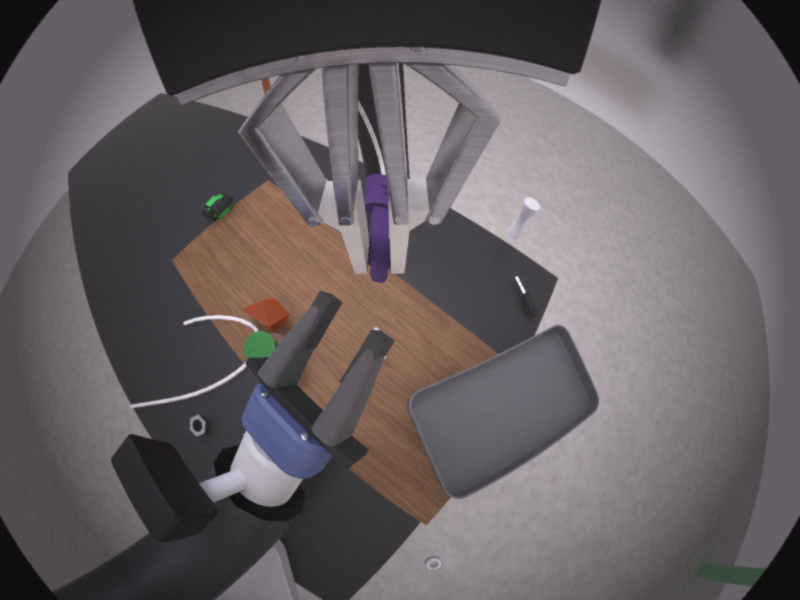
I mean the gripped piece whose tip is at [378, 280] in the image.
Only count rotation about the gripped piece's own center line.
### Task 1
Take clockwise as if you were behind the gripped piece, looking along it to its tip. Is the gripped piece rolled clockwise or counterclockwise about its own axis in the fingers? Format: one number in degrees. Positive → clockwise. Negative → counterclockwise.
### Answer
-20
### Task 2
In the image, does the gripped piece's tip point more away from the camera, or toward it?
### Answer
toward
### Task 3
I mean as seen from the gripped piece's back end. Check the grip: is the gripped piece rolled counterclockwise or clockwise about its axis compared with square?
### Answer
counterclockwise
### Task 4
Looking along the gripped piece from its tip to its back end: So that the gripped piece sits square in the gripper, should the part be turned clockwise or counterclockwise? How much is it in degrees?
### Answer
20 deg counterclockwise
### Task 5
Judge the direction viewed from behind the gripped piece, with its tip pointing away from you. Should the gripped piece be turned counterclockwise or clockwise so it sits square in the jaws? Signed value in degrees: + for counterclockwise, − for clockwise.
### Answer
-20
